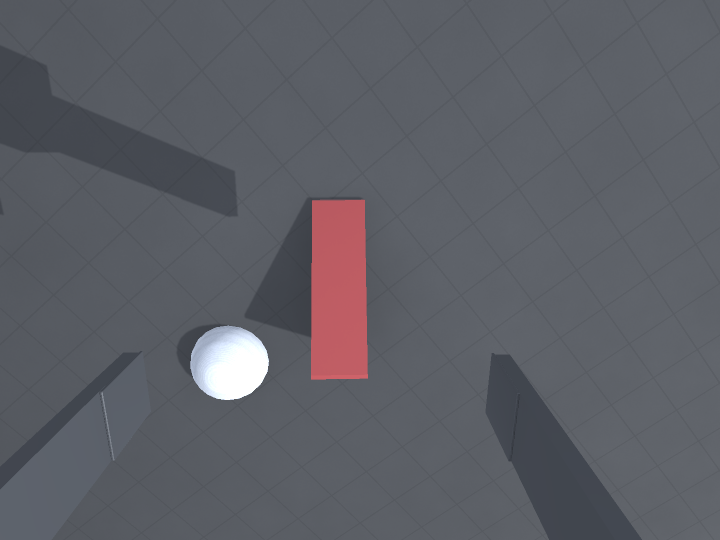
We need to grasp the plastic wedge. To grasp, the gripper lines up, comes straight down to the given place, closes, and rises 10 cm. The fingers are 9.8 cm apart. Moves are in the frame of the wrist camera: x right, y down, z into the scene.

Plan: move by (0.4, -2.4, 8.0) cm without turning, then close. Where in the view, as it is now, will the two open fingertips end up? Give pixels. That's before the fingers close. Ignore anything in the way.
(237, 288) and (446, 289)

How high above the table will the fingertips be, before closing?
2.4 cm

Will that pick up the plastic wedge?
Yes

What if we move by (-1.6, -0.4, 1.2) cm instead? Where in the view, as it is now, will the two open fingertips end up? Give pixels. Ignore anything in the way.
(114, 360) and (426, 361)

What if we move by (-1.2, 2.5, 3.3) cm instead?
(159, 428) and (429, 429)
